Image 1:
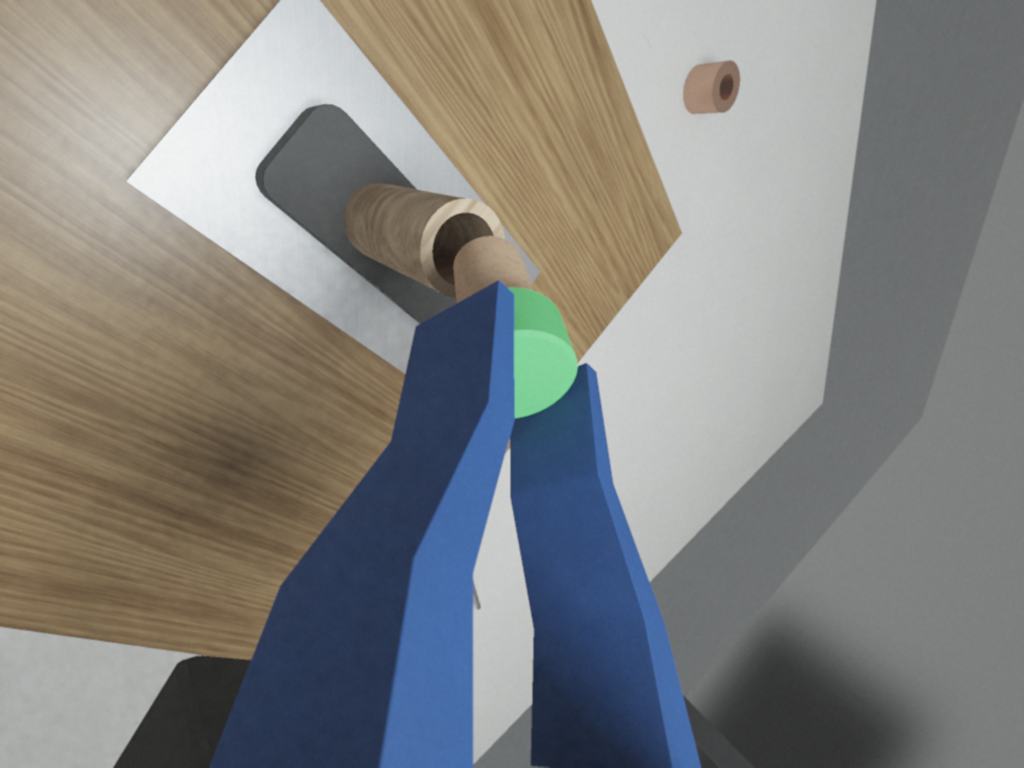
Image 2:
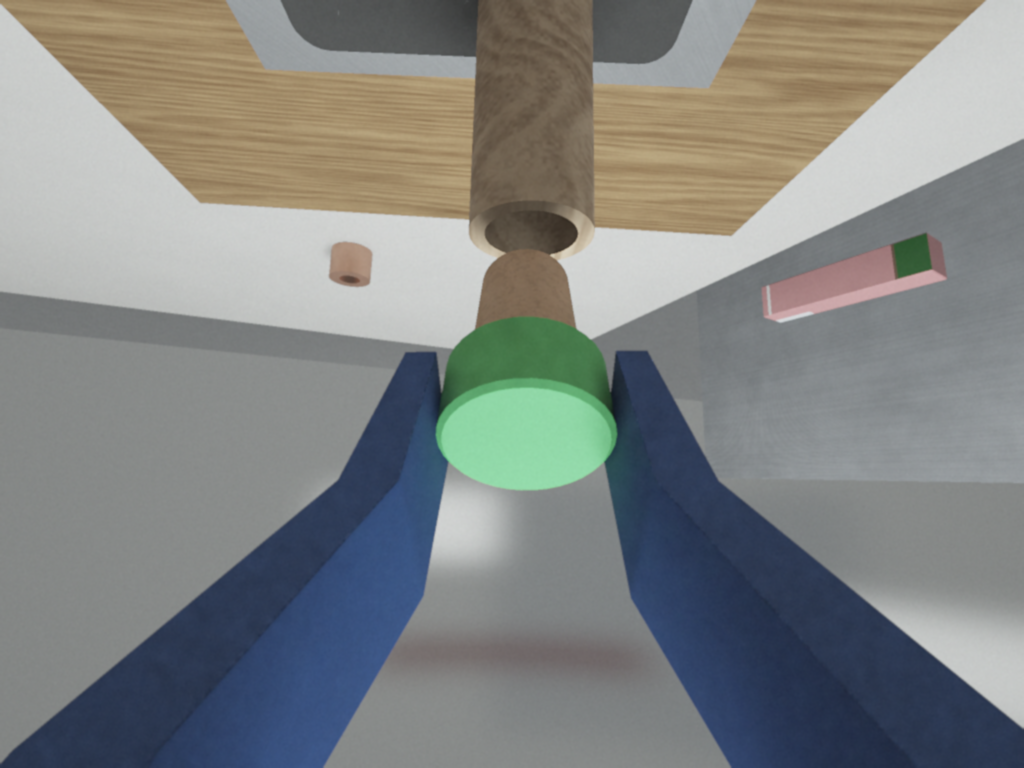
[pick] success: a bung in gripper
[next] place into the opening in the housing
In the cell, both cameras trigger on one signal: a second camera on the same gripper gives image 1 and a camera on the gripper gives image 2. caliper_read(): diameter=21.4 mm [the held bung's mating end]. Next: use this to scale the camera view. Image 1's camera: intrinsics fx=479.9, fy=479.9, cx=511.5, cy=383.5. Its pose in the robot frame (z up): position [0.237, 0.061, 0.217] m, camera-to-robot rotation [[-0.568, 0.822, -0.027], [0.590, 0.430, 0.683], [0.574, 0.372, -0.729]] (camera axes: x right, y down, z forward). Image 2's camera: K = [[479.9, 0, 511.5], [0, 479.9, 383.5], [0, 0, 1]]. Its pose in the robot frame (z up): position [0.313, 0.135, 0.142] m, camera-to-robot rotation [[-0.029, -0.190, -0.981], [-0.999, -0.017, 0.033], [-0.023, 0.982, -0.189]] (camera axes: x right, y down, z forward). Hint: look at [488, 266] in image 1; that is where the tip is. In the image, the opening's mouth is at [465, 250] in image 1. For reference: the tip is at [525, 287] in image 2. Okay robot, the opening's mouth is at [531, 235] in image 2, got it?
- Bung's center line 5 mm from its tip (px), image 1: [490, 277]
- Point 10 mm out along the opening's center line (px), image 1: [482, 256]
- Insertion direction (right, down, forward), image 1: [-0.57, -0.37, 0.73]
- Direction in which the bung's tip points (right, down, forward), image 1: [-0.17, -0.75, 0.64]
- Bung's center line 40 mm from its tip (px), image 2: [525, 424]
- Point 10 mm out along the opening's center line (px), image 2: [530, 275]
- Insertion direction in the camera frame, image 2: [0.02, -0.98, 0.19]
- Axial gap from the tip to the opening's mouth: 13.9 mm
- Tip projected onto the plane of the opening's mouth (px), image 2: [526, 231]
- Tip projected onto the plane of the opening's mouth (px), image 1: [463, 258]

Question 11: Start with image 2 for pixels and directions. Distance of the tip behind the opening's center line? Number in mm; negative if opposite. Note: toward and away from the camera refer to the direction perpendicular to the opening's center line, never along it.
-2.0

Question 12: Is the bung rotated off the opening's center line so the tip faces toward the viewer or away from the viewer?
Away

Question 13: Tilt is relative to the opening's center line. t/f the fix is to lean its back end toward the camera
false

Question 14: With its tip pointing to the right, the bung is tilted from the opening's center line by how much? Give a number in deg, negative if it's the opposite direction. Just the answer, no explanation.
-1

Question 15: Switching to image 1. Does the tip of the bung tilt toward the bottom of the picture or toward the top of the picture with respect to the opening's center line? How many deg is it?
Up, 30°
